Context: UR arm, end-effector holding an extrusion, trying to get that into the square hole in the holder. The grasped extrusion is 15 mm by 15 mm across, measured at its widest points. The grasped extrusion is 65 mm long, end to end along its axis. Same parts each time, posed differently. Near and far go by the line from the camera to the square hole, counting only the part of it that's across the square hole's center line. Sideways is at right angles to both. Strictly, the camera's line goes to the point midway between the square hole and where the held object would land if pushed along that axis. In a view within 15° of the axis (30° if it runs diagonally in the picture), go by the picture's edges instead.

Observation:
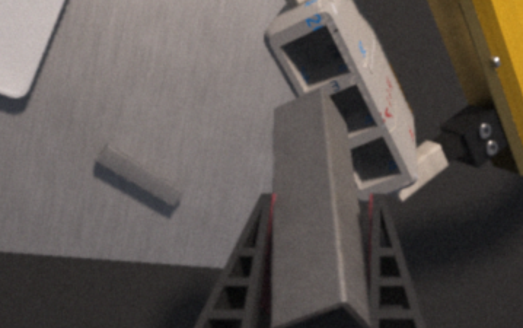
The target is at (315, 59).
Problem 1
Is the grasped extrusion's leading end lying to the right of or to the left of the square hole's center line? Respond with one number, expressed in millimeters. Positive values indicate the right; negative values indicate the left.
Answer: 4

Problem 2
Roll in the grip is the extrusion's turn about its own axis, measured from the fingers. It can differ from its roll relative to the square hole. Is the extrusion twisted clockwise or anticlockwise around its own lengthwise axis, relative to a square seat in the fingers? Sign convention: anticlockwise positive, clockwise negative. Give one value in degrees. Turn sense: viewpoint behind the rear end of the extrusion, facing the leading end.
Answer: 22

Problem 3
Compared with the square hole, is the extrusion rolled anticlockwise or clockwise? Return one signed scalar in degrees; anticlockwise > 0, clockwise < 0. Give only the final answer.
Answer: -1

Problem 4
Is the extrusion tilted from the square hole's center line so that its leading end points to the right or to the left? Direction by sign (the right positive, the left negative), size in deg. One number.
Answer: -13
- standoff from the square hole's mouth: 19 mm

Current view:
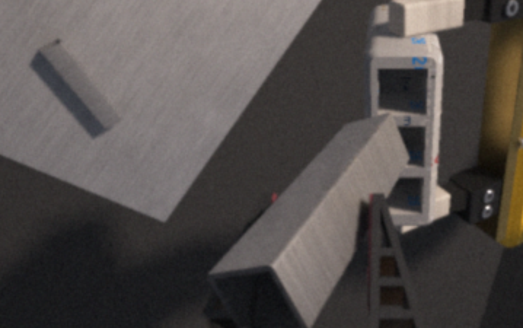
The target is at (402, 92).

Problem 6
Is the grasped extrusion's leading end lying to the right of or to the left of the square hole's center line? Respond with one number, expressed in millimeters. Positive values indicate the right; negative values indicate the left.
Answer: -8

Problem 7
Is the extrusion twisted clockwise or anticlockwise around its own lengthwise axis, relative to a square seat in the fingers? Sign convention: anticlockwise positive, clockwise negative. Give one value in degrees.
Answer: 23

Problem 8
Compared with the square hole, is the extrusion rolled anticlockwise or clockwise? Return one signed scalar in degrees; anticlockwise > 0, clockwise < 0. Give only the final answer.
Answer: 23

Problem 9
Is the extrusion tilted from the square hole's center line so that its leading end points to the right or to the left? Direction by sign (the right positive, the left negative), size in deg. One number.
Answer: 17
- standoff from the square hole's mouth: 23 mm

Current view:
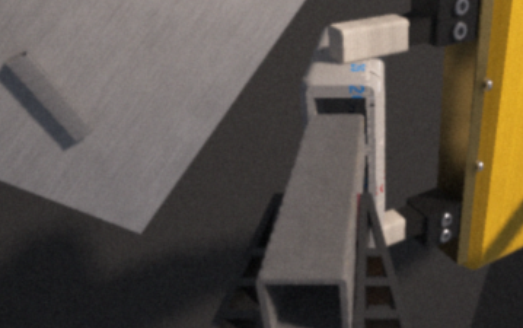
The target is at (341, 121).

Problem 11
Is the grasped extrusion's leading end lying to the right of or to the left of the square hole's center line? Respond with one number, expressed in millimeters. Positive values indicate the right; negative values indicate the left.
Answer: 0

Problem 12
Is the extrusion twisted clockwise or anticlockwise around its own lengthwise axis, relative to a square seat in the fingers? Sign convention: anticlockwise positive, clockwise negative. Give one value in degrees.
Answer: 0

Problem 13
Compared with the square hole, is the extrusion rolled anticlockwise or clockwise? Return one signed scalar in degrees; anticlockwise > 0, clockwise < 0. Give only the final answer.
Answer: 0

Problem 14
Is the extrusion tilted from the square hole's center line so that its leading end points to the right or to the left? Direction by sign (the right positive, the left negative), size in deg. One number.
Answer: 0
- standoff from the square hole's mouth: 12 mm

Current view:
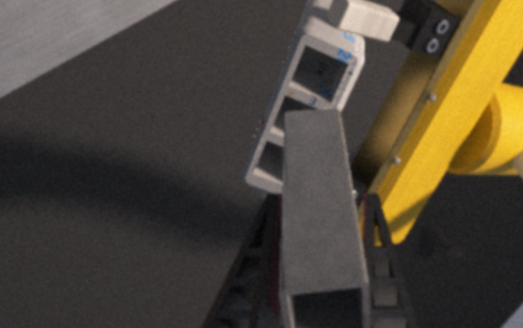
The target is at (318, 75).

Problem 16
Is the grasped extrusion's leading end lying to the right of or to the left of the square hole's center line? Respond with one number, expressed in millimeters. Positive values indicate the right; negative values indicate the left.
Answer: 2

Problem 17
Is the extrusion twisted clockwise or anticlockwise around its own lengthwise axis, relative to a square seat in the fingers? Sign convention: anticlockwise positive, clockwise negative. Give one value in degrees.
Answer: 0

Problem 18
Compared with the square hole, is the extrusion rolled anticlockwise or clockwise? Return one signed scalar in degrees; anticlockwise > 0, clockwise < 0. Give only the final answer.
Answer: 26

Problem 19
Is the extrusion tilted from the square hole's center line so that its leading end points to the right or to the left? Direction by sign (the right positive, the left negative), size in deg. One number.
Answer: -6
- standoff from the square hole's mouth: 38 mm

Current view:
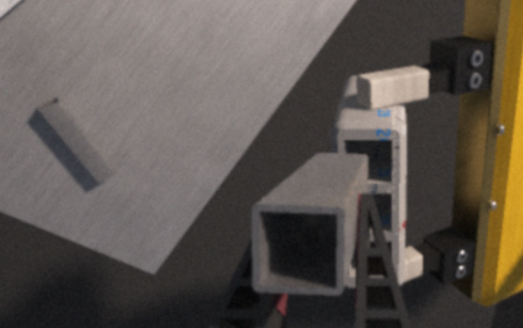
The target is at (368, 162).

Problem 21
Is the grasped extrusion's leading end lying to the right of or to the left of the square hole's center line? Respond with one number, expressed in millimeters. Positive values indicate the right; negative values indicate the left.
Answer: -7

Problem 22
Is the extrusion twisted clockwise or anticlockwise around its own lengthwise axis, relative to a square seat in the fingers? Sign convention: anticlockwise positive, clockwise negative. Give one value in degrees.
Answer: -2

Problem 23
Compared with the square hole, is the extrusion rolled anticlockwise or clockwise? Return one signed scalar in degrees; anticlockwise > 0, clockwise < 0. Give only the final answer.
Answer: -2

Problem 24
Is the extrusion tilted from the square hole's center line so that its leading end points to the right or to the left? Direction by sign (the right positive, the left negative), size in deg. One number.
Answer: 3
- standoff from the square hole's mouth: 20 mm

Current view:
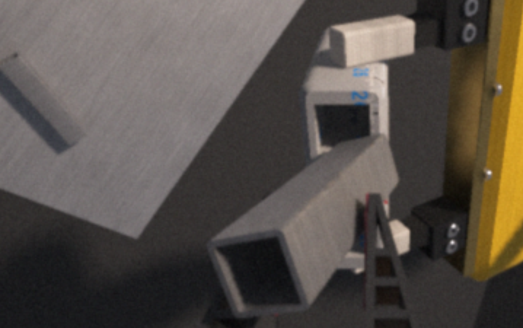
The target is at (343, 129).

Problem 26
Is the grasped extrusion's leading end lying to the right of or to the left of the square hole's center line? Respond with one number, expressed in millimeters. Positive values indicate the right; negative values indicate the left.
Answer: 8

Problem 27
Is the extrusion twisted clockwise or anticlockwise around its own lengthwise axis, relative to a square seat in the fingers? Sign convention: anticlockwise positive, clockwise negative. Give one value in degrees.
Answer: 16

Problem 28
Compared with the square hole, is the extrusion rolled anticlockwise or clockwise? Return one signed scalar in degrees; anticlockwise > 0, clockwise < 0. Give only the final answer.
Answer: 17

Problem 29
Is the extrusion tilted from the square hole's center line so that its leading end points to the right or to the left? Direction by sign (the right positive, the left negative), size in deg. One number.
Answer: 16
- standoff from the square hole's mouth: 3 mm
